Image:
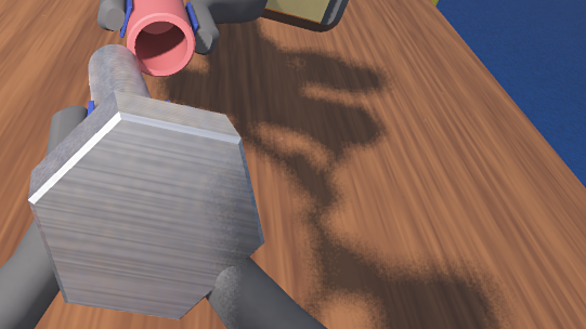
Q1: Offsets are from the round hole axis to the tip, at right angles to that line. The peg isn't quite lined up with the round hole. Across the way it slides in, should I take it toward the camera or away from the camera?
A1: toward

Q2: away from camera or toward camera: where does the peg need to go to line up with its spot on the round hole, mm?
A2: toward camera, 3.2 mm

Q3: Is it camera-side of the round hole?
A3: No.

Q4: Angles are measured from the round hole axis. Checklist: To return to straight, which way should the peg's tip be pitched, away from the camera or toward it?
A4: The tip should be pitched 4° toward the camera.

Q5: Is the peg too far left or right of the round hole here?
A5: left

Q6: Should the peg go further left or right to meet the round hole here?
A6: right

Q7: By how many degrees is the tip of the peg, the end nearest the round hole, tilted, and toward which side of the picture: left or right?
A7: 6° to the left

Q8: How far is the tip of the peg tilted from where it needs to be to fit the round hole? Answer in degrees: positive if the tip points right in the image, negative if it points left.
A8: -6°

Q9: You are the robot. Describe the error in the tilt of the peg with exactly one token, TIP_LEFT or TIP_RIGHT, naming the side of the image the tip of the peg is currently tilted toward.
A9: TIP_LEFT
